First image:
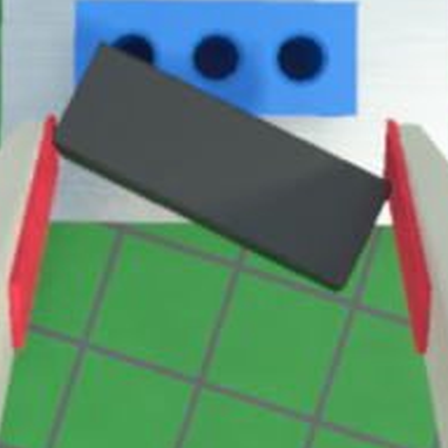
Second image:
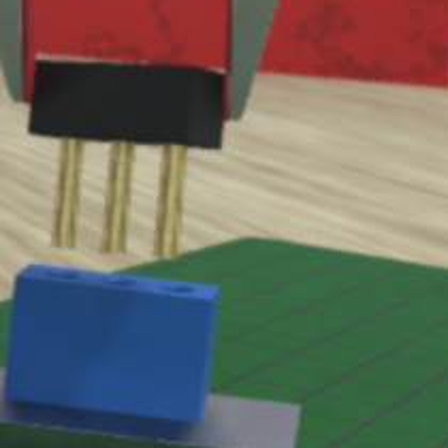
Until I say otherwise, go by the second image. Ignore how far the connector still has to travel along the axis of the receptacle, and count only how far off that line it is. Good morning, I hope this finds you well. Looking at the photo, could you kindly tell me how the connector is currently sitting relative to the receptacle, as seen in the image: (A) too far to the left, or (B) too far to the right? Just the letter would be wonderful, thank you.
A
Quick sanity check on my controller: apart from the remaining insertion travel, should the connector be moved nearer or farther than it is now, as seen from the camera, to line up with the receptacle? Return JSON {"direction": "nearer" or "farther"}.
{"direction": "farther"}
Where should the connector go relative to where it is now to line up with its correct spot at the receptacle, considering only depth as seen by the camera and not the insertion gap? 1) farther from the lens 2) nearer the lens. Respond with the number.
1
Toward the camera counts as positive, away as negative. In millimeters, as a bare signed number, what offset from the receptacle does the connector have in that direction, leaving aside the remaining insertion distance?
19.1
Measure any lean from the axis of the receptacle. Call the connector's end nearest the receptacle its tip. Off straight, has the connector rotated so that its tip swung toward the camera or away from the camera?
Toward the camera
